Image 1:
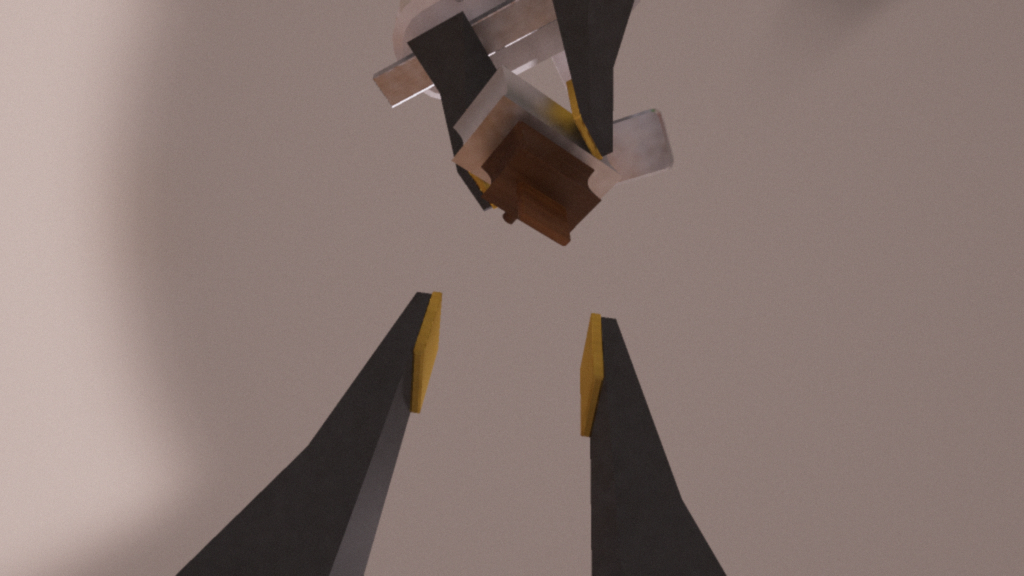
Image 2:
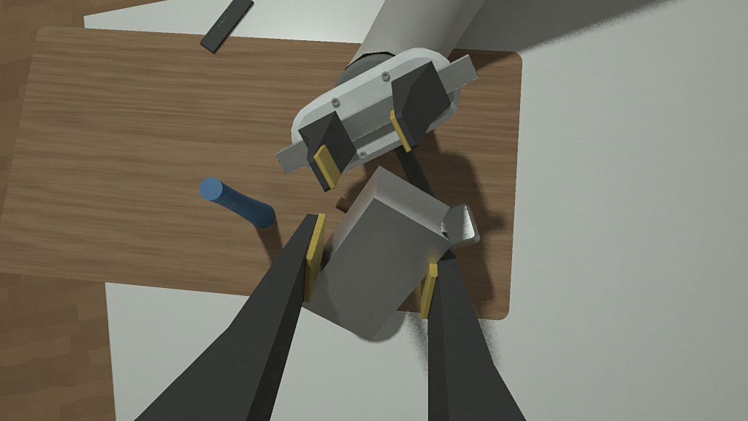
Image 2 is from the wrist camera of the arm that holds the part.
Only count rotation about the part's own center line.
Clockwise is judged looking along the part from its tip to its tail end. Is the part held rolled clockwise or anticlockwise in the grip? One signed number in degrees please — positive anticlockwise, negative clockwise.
+25
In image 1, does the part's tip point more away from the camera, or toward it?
Toward
